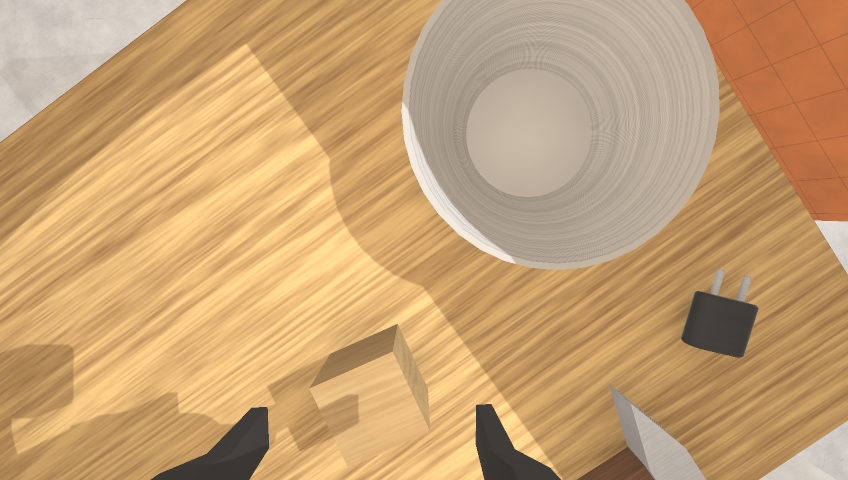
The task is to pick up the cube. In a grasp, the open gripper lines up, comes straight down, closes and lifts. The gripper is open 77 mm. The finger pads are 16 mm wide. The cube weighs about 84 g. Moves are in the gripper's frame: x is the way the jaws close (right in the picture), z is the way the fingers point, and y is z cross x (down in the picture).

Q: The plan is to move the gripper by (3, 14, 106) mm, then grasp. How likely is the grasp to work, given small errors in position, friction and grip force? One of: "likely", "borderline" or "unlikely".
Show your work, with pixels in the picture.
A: Open fingertips: (337, 354) and (454, 353)
Their height above the table: 18 mm
Way in: a finger hits the cube at (324, 390).
Answer: unlikely

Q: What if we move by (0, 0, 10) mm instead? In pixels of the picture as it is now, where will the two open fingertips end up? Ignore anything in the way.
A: (278, 414) and (472, 411)
